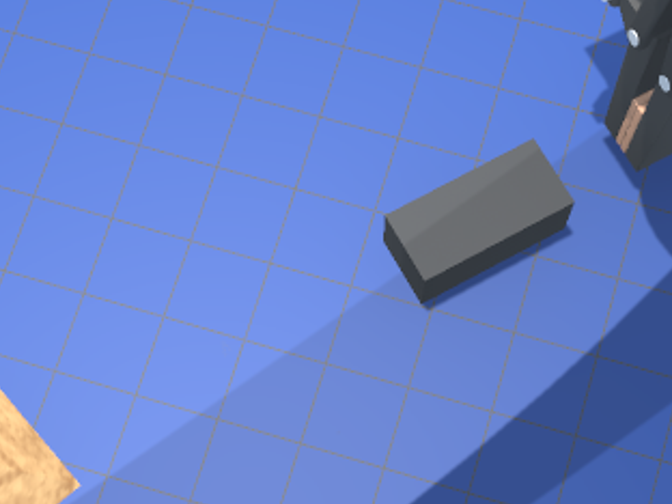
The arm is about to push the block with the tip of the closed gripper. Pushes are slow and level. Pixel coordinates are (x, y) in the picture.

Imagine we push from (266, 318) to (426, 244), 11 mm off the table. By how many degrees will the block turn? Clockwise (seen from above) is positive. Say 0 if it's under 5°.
0
